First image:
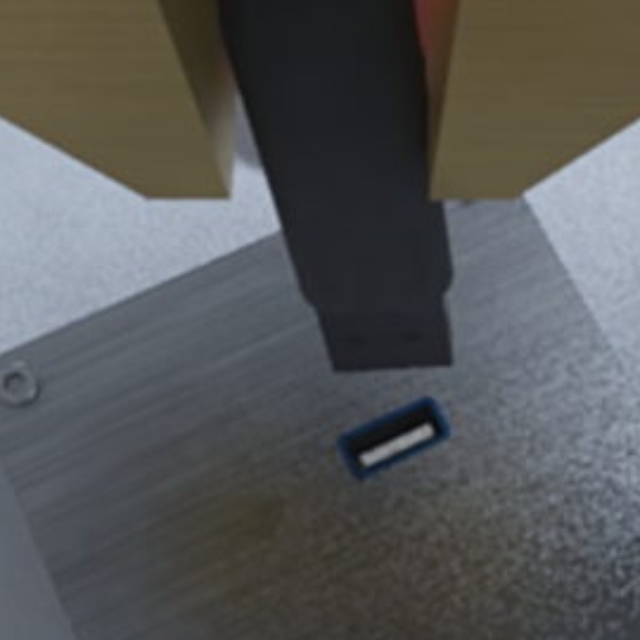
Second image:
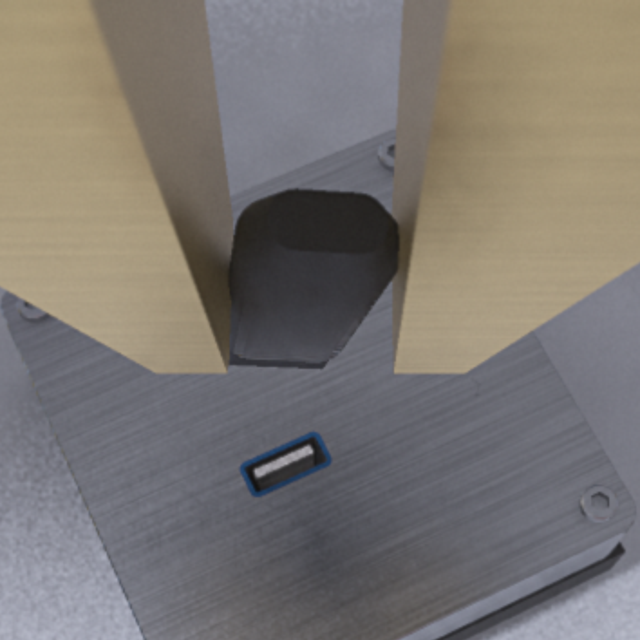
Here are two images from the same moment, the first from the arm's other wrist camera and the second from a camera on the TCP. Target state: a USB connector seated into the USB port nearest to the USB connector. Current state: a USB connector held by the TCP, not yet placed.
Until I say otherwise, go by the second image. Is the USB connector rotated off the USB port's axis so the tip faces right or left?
left
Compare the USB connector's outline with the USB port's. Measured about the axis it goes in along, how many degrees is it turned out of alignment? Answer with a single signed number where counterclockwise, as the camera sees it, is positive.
-26 degrees
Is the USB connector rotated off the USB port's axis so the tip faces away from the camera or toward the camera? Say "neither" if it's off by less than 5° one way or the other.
away
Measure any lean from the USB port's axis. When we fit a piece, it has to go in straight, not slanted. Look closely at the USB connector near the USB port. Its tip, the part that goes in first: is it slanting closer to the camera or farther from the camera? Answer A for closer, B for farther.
B
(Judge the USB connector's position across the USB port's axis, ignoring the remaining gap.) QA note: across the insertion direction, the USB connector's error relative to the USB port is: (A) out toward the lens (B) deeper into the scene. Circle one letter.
B
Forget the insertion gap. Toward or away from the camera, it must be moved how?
Toward the camera
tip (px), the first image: (393, 352)
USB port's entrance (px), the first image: (394, 437)
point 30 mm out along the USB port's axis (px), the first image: (398, 363)
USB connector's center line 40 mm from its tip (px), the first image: (326, 57)
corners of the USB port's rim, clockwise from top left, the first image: (342, 441), (429, 400), (446, 433), (358, 474)
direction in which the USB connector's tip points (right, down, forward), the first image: [0.14, 0.54, 0.83]
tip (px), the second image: (276, 349)
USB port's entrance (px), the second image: (285, 464)
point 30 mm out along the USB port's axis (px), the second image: (274, 383)
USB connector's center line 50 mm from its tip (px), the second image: (324, 230)
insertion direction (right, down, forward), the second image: [0.00, 0.30, 0.95]
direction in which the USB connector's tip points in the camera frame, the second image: [-0.14, 0.04, 0.99]
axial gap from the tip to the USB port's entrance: 3.72 cm
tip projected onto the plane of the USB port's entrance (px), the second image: (290, 456)
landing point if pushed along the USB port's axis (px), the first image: (388, 447)
